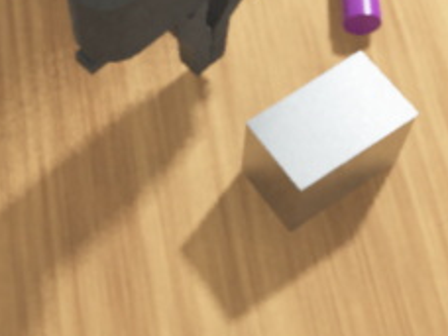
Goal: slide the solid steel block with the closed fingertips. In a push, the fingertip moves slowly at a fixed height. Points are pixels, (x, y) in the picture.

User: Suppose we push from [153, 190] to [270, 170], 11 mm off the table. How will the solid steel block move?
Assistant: It slides along with almost no turn.
